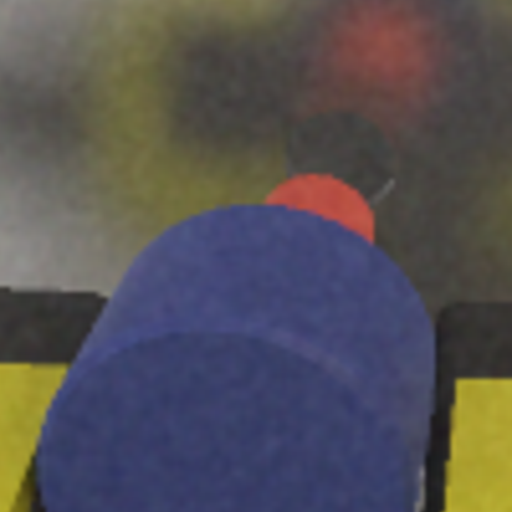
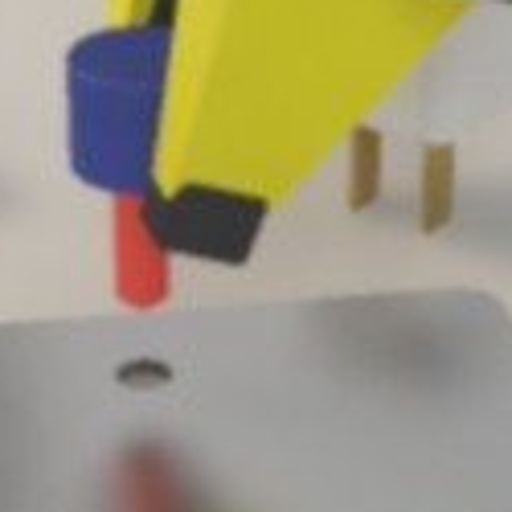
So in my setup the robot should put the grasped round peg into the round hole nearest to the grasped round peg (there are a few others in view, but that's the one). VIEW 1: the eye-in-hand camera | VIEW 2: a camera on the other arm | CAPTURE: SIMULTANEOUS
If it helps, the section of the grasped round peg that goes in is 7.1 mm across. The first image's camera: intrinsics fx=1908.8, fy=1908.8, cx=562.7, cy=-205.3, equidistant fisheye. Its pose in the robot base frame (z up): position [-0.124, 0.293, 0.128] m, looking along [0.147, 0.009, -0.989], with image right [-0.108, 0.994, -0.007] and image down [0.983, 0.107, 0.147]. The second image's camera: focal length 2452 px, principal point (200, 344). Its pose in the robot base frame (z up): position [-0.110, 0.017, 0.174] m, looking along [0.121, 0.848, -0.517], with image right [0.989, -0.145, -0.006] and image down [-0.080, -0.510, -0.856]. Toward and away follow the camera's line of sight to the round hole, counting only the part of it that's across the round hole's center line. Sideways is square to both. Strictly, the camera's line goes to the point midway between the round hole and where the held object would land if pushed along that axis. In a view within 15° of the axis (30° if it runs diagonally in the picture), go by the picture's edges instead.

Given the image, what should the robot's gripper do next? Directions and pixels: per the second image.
It's lined up and straight, so guide it straight in.
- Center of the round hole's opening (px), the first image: (339, 163)
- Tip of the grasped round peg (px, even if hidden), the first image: (318, 223)
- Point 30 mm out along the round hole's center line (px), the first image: (270, 356)
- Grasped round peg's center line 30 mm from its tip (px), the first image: (235, 457)
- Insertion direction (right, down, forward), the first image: [0.01, -0.15, 0.99]
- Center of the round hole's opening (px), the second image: (144, 374)
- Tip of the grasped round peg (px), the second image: (142, 298)
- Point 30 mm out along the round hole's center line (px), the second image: (140, 164)
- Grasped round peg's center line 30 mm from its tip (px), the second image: (138, 80)
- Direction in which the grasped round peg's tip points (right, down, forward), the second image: [0.01, 0.86, 0.52]
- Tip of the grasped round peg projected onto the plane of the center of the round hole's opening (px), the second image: (144, 374)
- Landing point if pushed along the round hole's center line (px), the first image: (340, 163)

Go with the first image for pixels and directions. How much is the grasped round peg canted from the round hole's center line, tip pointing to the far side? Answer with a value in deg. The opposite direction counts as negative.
0
